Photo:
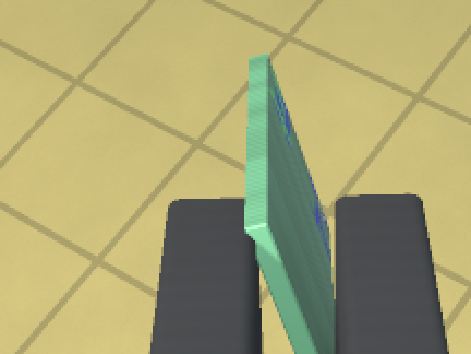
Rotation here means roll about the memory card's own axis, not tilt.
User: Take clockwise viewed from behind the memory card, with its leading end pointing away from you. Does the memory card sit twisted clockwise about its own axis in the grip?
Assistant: no
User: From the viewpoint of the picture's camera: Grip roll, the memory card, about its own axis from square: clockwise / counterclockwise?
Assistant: counterclockwise
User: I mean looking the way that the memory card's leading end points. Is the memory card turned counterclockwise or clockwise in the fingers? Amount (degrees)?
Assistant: 16° counterclockwise
